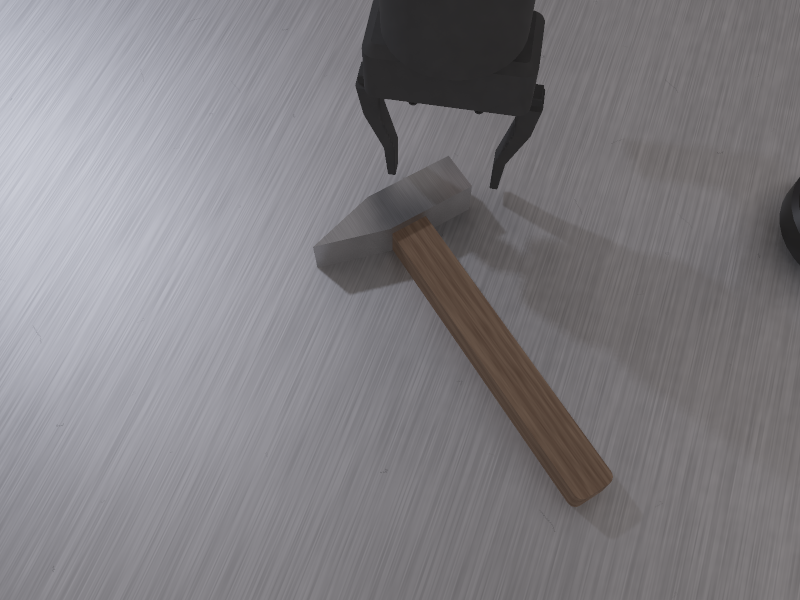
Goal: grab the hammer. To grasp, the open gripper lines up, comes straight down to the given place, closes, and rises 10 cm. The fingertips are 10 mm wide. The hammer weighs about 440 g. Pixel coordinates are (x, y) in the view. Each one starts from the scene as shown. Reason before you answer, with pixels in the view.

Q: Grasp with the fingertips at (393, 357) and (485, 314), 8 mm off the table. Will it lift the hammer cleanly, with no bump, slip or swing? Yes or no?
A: Way in: a finger hits the hammer at (482, 298).
Answer: No

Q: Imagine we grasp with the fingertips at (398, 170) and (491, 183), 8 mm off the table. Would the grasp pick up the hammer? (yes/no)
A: Way in: clear.
The fingers overlap it by 18 mm from their tips.
They meet a corner or a slope.
That's too steep for friction to hold.
Answer: no
